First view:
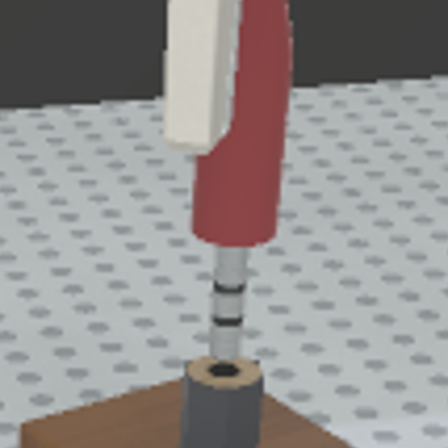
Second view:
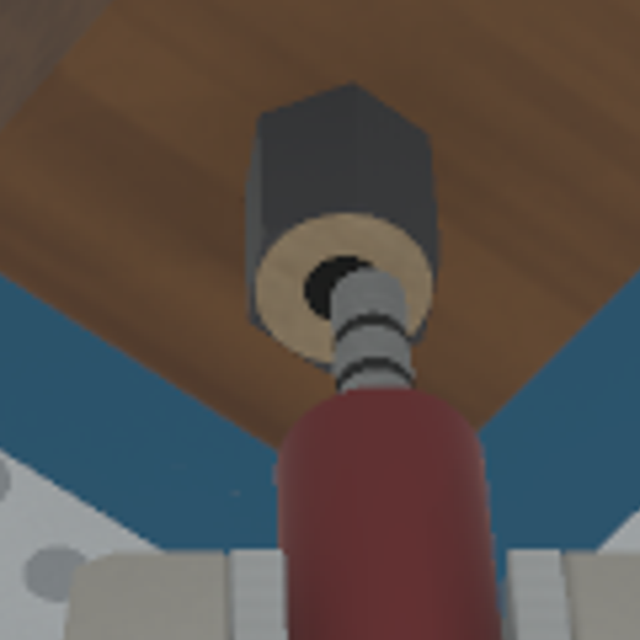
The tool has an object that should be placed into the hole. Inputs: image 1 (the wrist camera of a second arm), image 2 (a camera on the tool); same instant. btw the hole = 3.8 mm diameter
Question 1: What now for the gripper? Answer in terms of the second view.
Move the object 1.1 mm left. Then slide it straight in.

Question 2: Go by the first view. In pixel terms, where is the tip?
(224, 357)

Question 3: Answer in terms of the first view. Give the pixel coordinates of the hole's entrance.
(223, 370)

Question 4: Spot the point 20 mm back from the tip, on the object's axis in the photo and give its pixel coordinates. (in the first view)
(238, 172)

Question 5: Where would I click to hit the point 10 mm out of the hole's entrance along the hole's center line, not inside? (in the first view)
(230, 281)

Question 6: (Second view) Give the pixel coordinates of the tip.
(367, 294)

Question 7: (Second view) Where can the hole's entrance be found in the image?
(343, 289)

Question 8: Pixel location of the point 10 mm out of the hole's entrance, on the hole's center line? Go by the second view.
(351, 412)

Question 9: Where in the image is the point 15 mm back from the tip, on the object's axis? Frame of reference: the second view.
(381, 485)

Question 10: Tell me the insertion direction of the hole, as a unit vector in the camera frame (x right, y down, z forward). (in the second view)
[0.00, -0.63, 0.77]

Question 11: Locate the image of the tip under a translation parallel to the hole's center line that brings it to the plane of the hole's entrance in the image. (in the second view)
(367, 282)

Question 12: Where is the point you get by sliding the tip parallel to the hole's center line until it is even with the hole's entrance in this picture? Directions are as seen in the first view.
(223, 366)
